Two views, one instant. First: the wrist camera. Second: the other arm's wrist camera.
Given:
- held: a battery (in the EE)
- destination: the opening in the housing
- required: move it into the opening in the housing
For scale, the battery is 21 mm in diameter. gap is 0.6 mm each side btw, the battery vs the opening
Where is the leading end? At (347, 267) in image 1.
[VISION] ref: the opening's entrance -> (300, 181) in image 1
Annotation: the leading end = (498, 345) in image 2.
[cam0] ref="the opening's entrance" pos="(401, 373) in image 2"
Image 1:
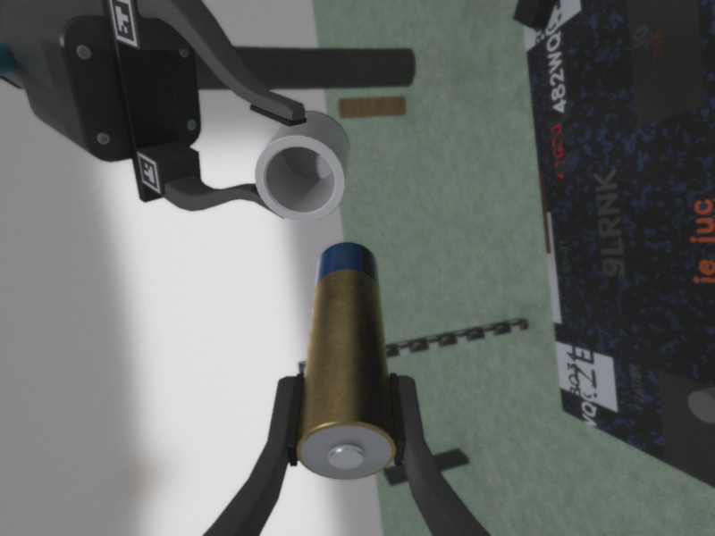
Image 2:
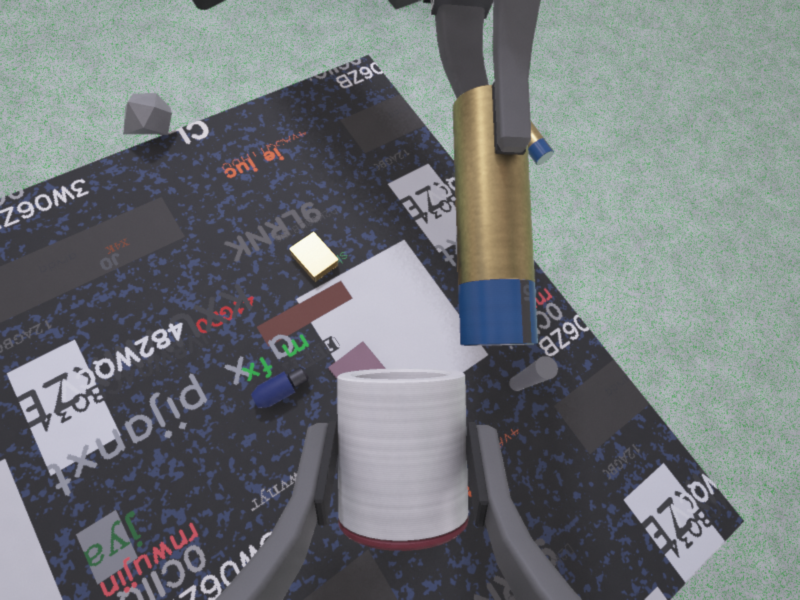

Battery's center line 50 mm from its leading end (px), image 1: (346, 378)
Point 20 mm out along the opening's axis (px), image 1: (290, 208)
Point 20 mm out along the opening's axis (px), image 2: (399, 288)
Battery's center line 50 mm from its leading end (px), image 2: (491, 170)
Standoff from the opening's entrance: 5.5 mm
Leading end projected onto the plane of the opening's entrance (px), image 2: (499, 365)
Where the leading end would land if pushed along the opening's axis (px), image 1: (348, 258)

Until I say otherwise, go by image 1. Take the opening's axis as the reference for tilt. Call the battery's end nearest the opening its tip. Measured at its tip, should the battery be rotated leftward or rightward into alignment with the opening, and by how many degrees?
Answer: Rightward, 2.4°

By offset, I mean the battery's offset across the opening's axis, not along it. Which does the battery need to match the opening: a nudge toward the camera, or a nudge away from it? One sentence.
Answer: It needs a nudge toward the camera.

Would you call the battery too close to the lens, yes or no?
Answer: No

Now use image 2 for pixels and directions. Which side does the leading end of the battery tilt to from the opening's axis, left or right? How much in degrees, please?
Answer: Right, 0.5°
